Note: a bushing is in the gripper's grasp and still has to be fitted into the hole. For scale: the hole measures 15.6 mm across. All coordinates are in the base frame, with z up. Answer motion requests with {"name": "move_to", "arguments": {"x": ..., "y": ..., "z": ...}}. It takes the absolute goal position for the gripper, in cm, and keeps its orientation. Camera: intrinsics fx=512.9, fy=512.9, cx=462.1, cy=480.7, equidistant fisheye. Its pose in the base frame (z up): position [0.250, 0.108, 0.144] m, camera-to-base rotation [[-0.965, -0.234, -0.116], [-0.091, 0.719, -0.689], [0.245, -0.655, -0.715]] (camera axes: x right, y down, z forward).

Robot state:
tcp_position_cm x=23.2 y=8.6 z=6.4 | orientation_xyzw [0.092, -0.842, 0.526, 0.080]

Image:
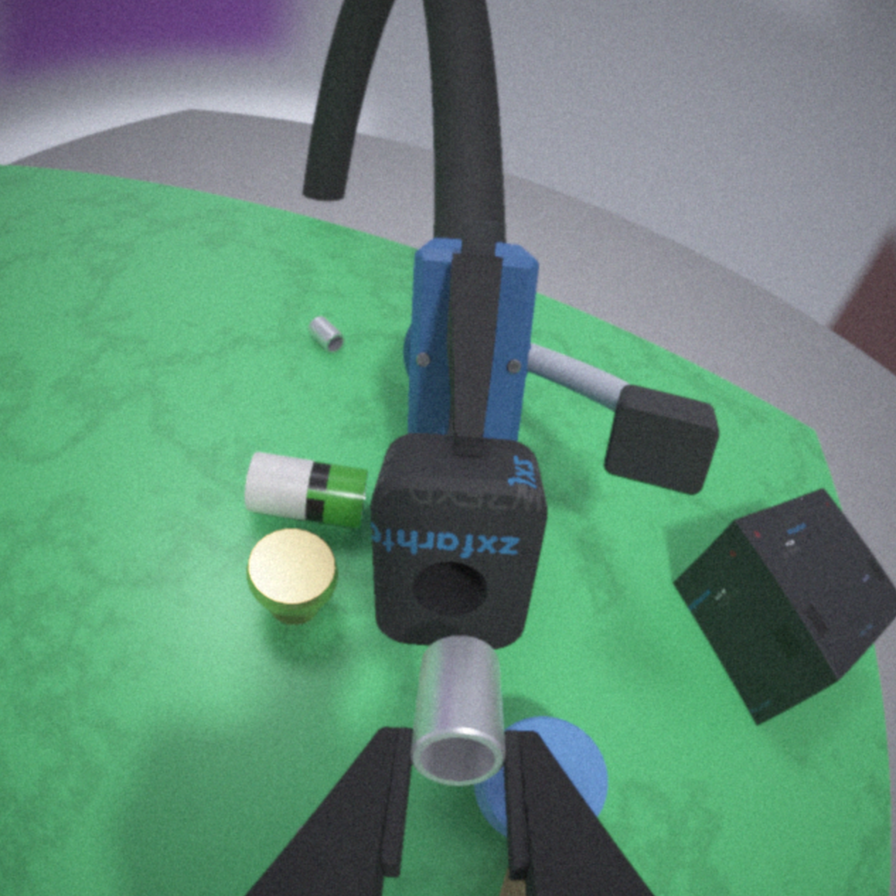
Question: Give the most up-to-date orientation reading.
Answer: [0.092, -0.842, 0.526, 0.080]
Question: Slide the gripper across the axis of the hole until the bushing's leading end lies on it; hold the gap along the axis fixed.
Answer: {"name": "move_to", "arguments": {"x": 23.5, "y": 8.6, "z": 6.5}}
